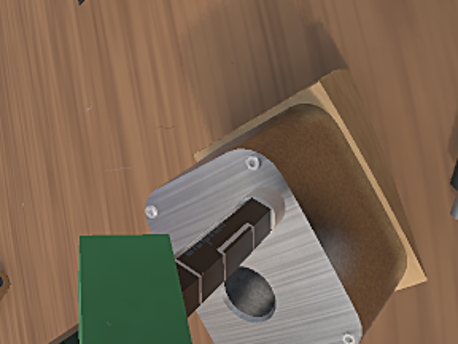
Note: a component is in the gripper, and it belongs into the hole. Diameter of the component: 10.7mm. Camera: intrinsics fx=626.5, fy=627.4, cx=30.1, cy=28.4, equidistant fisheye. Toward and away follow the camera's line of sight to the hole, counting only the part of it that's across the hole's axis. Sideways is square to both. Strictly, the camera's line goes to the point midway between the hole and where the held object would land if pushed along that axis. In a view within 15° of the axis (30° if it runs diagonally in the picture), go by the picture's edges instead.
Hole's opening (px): (246, 294)
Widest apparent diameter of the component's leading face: 34 px
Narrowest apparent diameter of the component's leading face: 32 px
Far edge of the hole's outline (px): (231, 307)
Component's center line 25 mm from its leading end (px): (233, 237)
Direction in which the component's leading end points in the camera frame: [0.60, -0.01, 0.80]
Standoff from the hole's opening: 6.4 mm
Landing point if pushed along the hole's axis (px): (278, 195)
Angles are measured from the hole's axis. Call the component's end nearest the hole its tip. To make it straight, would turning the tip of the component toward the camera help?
Yes
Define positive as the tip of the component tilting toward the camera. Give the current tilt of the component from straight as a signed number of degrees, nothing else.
-19.1
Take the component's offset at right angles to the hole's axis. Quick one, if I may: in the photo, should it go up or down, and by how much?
Down, 14.0 mm
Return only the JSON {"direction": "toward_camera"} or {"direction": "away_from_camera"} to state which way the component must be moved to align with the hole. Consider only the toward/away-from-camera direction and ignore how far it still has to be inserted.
{"direction": "away_from_camera"}
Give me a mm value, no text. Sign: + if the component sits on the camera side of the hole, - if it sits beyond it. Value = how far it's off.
33.9
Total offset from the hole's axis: 36.7 mm
